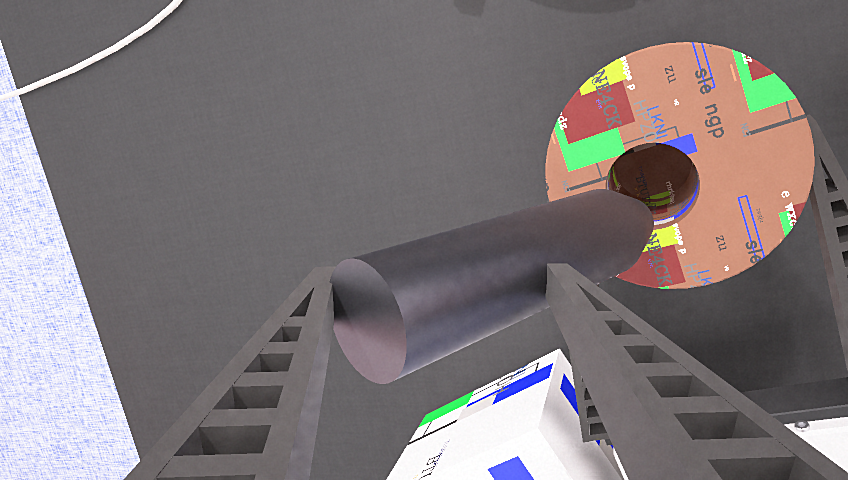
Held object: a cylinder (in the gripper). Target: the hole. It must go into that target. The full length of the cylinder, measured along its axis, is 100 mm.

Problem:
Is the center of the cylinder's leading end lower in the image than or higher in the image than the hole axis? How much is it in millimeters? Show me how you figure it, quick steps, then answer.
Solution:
Leading end at (630, 222), hole at (651, 187)
Gap along the axis ≈ 12.2 mm
Pushed straight in, it lands at (632, 212)
Its miss has a component of 27.0 px down in the image
Scale that way ≈ 3.09 px/mm
Offset = 27.0 / 3.09 = 8.7 mm
Answer: Lower, 8.7 mm
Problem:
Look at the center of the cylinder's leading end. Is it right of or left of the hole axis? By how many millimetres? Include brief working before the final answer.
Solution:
Leading end at (630, 222), hole at (651, 187)
Gap along the axis ≈ 12.2 mm
Pushed straight in, it lands at (632, 212)
Its miss has a component of 16.4 px left
Scale that way ≈ 3.34 px/mm
Offset = 16.4 / 3.34 = 4.9 mm
Answer: Left, 4.9 mm
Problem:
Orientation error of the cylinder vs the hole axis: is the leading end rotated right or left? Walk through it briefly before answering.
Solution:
Leading end at (630, 222)
50 mm back along its center line: (526, 260)
If it were straight, that would be at (621, 275)
The difference has a component of 98.1 px left
At about 4.33 px/mm, that's 98.1 / 4.33 = 22.7 mm
Its back end leans asin(22.7 / 50) = 27° that way, so its leading end points right
Answer: Right
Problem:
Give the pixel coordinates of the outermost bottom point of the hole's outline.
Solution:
(646, 229)
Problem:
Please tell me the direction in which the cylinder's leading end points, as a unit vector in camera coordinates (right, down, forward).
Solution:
[0.74, -0.21, 0.64]
